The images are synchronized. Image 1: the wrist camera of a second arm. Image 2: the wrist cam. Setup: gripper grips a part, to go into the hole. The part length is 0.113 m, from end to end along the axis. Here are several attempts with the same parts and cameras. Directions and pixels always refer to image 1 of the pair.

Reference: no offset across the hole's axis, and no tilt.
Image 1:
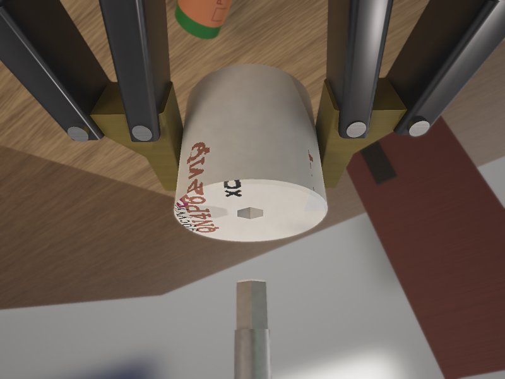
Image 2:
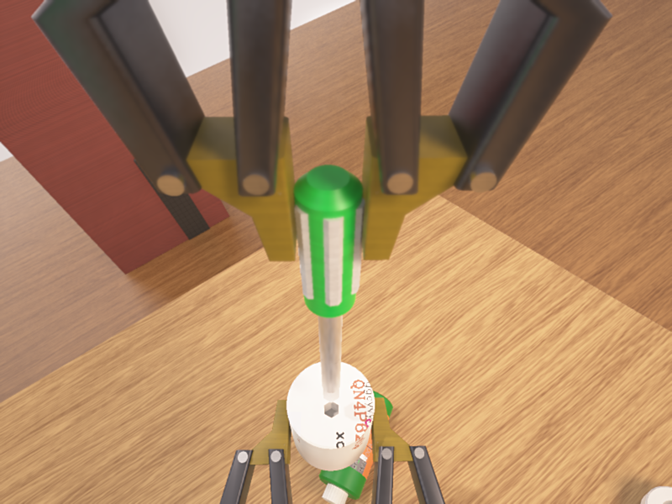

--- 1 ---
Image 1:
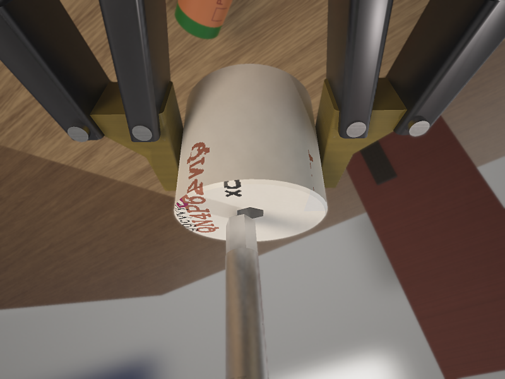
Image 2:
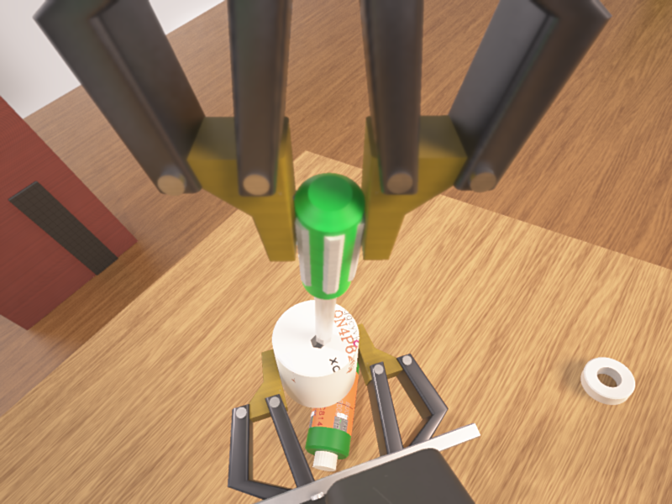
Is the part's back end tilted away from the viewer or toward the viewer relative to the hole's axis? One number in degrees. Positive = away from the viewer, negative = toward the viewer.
-15
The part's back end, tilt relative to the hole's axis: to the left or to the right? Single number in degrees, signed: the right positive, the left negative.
2
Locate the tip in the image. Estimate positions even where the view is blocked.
(240, 221)
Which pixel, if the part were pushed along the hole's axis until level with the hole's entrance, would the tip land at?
(240, 213)

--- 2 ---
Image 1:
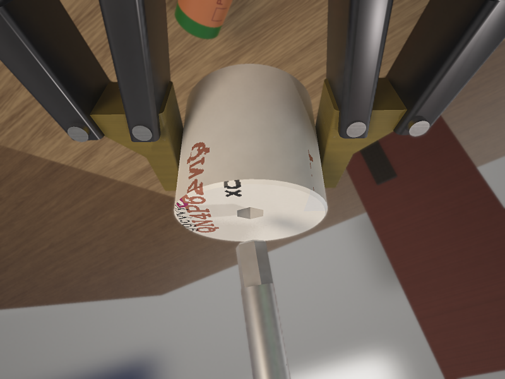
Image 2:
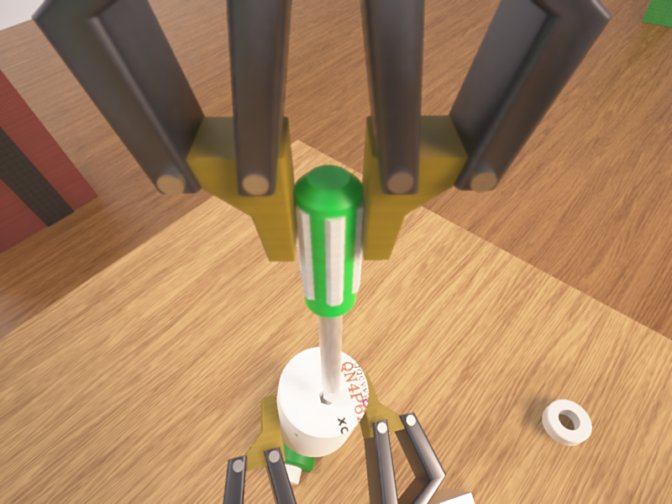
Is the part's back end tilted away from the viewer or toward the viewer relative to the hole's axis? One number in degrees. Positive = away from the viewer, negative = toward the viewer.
5
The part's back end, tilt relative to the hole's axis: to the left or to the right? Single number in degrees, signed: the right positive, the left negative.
8
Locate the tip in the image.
(250, 243)
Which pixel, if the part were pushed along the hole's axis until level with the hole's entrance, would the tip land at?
(249, 210)

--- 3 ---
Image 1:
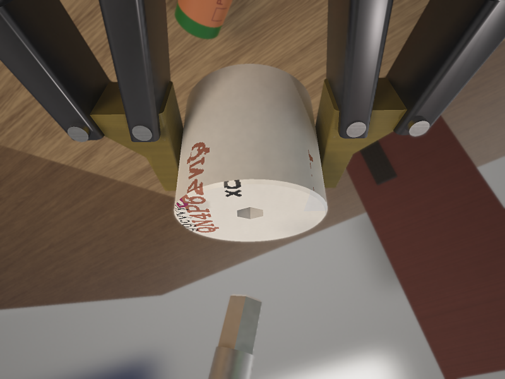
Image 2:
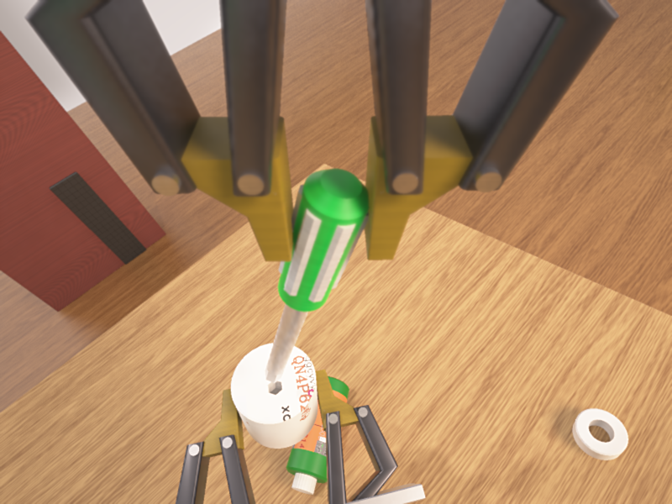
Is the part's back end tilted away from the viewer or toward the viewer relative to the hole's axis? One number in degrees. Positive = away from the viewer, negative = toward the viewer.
-7
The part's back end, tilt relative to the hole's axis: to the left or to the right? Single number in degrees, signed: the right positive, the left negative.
-13
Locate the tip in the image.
(246, 299)
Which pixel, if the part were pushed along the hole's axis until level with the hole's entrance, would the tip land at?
(245, 206)

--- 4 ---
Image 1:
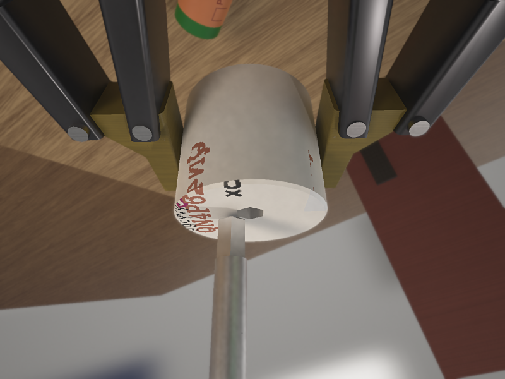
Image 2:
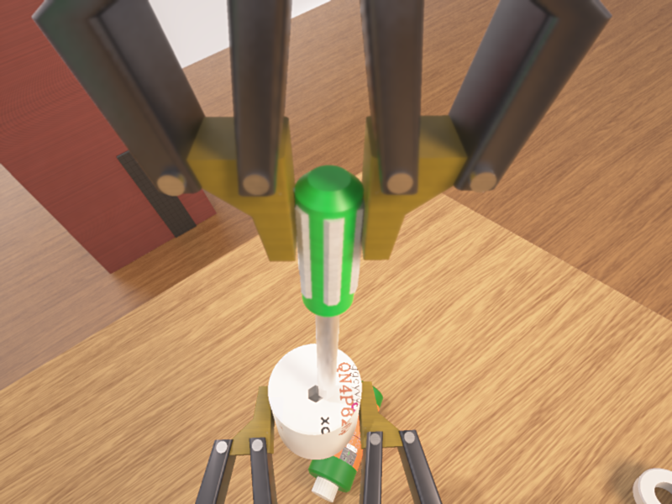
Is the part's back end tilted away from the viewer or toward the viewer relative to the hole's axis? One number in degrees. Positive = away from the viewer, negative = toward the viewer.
0
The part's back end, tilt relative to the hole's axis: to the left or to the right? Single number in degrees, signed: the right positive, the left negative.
-1
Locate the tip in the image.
(232, 220)
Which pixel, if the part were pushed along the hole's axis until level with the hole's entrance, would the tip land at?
(232, 213)
